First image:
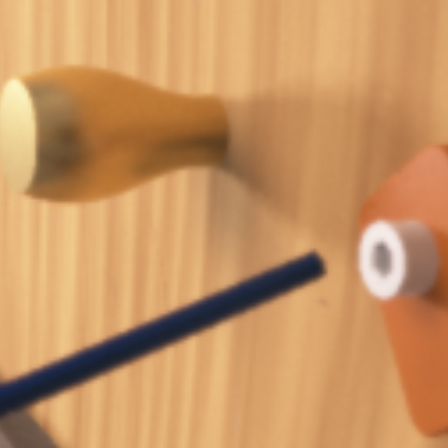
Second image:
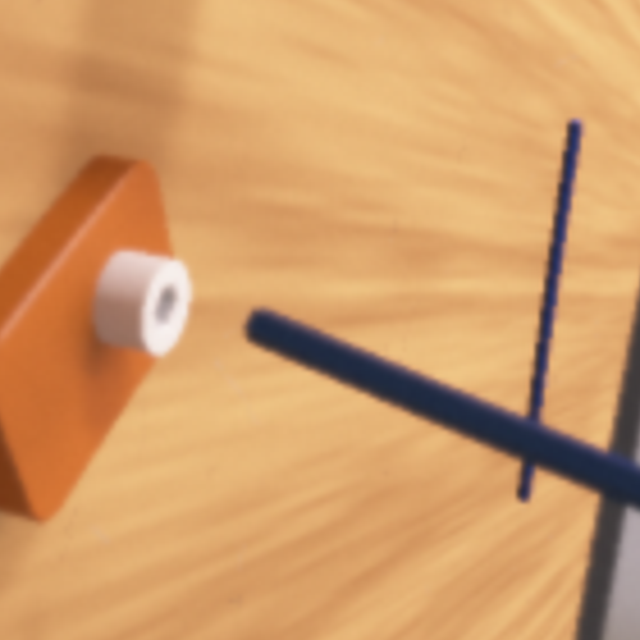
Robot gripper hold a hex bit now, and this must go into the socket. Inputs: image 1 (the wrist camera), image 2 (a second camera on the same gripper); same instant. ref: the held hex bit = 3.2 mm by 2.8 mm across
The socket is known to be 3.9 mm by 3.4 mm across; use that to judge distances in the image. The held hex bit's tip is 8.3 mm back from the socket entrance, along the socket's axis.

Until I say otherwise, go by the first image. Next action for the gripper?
Swing the hex bit's tail end 15° toward the top of the picture and 3° away from the viewer, pivoting on its tip. Then guide it straight in.
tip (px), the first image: (318, 264)
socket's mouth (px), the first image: (381, 260)
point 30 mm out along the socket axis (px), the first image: (132, 278)
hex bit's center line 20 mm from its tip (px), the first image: (163, 332)
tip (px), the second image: (254, 323)
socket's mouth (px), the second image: (166, 307)
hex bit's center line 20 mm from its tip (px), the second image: (451, 408)
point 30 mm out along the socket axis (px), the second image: (504, 379)
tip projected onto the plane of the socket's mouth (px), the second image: (167, 305)
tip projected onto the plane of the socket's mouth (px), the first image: (380, 260)
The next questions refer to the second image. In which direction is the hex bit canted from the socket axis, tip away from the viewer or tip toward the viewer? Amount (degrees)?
13° away
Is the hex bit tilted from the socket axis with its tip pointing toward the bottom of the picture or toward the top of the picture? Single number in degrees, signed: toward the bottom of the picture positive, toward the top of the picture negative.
-9
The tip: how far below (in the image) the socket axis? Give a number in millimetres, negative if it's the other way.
0
